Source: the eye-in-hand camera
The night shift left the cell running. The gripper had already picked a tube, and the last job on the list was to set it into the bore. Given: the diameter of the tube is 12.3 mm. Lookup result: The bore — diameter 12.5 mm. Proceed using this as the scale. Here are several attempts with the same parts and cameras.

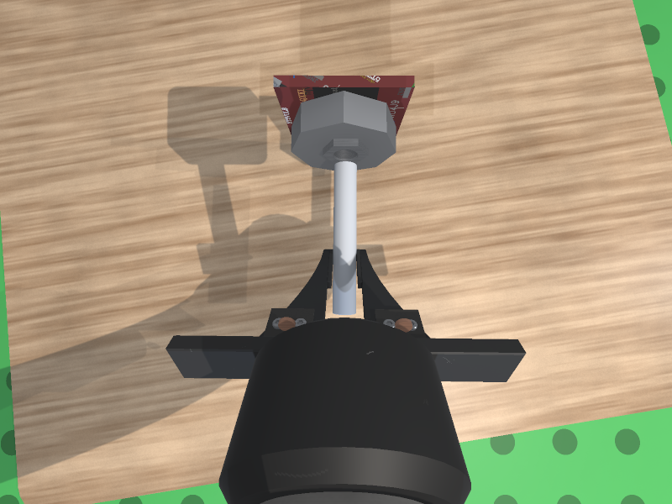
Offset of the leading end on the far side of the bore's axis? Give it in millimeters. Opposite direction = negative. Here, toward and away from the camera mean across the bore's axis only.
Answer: 0

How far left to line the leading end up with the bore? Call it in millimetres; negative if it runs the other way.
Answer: 0

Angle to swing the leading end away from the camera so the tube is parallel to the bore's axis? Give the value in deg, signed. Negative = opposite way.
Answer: 0

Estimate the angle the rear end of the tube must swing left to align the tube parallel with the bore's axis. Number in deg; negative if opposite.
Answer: 0

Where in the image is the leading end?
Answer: (345, 166)

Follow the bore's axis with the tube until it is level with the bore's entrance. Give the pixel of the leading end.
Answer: (345, 155)

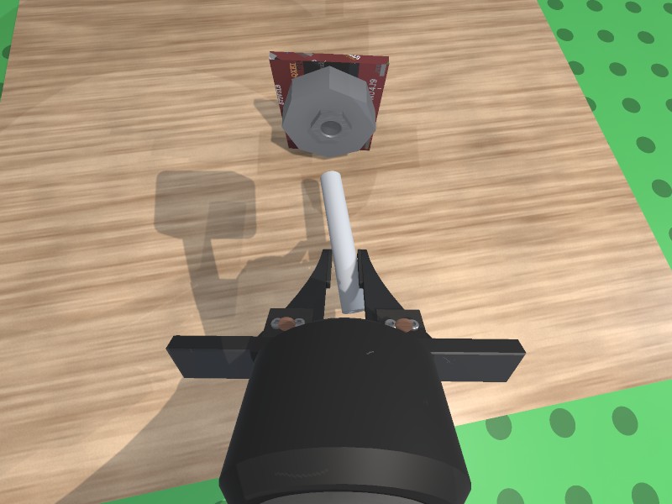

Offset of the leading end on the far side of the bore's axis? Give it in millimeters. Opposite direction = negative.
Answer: 3

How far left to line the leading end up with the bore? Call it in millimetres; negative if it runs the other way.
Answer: 0

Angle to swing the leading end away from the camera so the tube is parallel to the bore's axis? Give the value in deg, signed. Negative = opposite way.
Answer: -5

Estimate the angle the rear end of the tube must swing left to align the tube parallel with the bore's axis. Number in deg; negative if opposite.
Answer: 9

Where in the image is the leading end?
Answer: (330, 177)

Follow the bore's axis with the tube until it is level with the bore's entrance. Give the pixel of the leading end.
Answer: (331, 133)

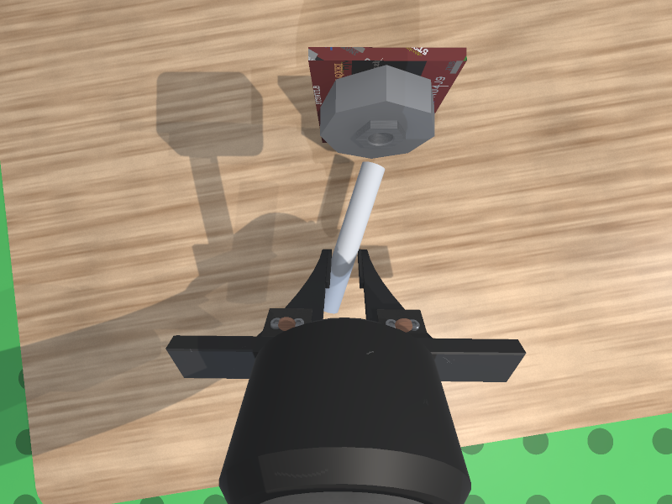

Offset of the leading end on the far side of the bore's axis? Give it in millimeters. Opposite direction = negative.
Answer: 4

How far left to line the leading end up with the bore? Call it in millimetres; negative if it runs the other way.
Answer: -3

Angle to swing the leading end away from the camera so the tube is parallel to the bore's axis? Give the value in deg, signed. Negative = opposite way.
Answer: 5

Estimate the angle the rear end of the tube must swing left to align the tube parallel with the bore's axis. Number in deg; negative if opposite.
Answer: -18

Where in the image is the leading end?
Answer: (373, 166)

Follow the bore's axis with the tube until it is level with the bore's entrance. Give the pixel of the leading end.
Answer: (373, 143)

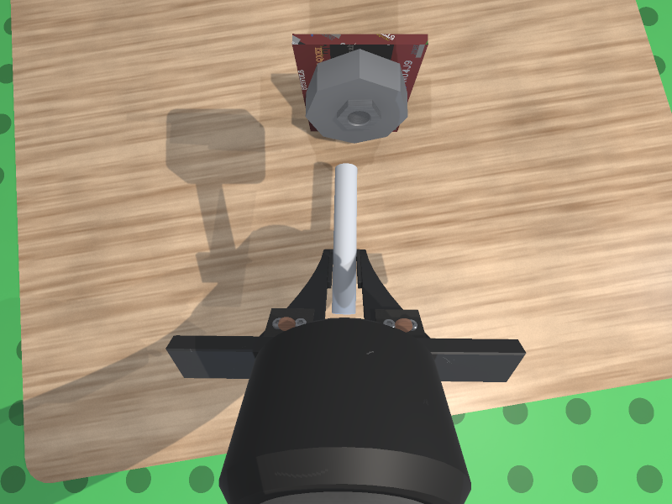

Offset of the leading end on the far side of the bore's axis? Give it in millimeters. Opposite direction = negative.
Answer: 2

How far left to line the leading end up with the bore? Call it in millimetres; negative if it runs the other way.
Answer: -7

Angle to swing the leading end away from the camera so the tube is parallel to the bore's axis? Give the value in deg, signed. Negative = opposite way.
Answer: -3

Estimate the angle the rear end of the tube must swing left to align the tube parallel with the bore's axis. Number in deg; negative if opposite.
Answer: 0

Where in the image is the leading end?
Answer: (346, 168)

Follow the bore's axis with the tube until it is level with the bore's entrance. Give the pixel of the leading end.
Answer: (346, 121)

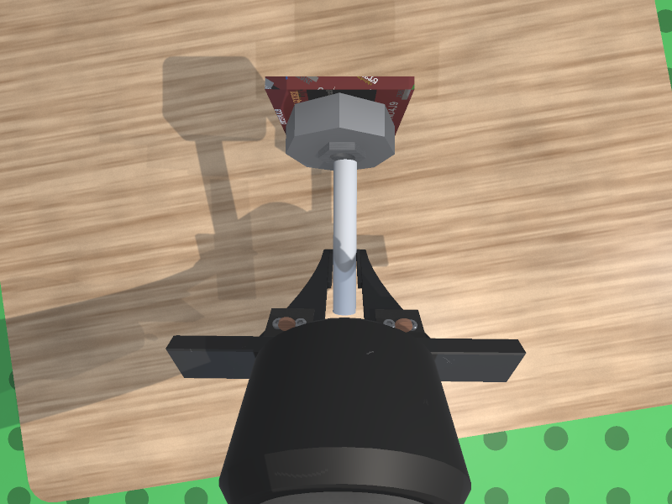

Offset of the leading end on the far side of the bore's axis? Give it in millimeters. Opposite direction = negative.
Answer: 0

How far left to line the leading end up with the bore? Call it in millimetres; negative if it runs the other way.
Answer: 2

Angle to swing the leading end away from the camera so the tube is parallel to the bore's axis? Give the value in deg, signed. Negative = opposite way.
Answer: 3

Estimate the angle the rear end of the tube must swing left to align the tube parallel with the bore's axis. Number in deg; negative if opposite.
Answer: 0

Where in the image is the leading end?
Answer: (345, 163)

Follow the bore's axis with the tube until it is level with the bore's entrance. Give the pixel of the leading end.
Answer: (345, 158)

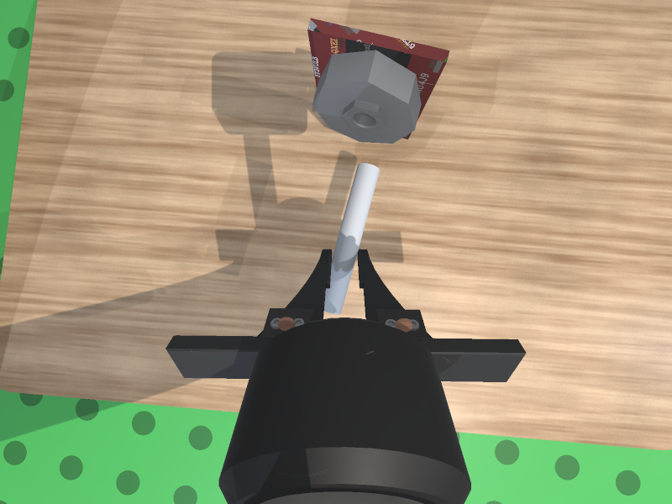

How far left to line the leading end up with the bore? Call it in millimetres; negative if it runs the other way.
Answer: 9

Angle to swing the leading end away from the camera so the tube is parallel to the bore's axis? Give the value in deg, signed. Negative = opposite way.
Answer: -1

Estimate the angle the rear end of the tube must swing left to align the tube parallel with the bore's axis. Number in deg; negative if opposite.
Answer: -1

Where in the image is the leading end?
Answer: (368, 168)

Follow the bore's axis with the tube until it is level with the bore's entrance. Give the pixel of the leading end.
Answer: (379, 124)

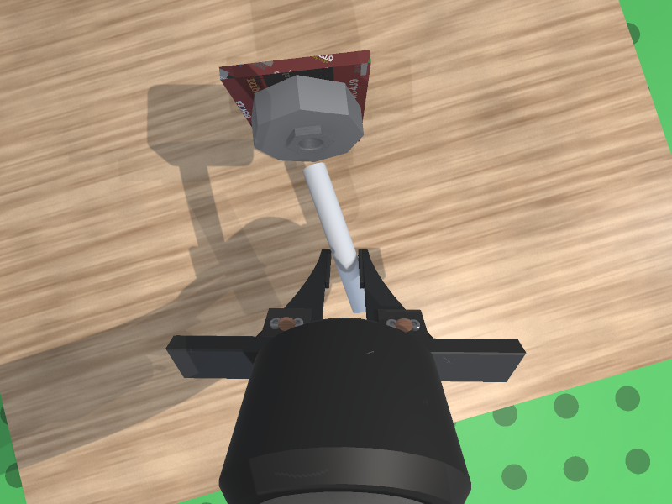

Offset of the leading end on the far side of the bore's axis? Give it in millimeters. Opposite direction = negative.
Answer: 2

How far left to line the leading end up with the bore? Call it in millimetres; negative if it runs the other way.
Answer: 0

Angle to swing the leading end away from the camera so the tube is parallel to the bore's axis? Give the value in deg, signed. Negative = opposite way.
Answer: 4

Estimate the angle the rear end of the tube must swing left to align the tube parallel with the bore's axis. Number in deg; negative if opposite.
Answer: 14

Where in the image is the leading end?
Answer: (313, 167)

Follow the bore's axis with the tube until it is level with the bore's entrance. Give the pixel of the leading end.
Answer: (311, 145)

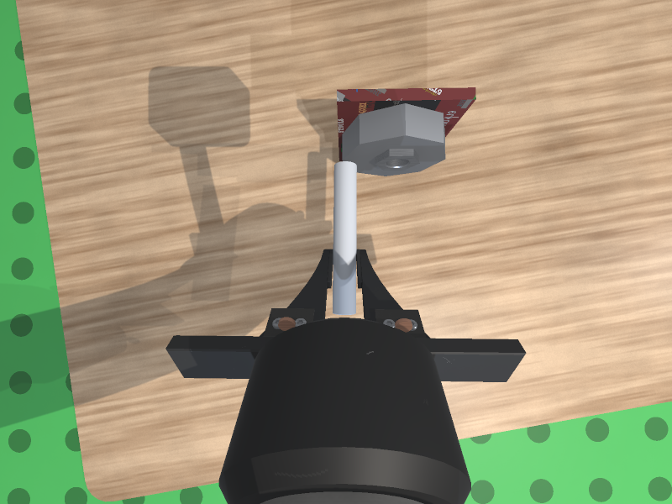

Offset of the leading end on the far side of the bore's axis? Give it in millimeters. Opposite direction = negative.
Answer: -7

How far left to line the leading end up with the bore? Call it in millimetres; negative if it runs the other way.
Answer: -28

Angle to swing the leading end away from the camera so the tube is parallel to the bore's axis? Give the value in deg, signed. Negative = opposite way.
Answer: -3

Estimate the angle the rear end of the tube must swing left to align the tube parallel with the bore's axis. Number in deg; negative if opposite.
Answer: -1

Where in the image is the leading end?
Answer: (345, 166)

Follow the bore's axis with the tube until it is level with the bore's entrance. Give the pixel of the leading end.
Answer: (345, 161)
